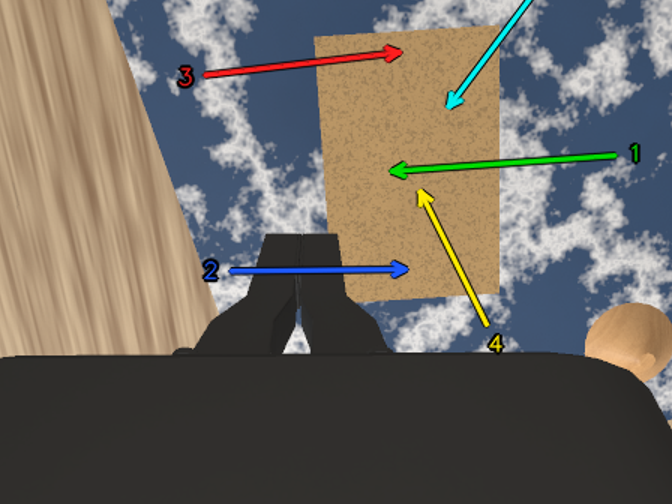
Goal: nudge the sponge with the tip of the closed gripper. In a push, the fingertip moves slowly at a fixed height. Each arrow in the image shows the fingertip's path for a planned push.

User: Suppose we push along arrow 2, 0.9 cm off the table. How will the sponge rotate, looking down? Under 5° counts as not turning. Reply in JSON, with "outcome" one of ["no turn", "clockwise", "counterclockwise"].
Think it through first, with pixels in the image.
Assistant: The push goes from (231, 271) to (405, 269).
In the image, it goes mostly right.
The center of mass is at (407, 166).
The push's line passes below the center of mass.
Pushing right, below the center of mass, turns it counterclockwise.
Answer: {"outcome": "counterclockwise"}
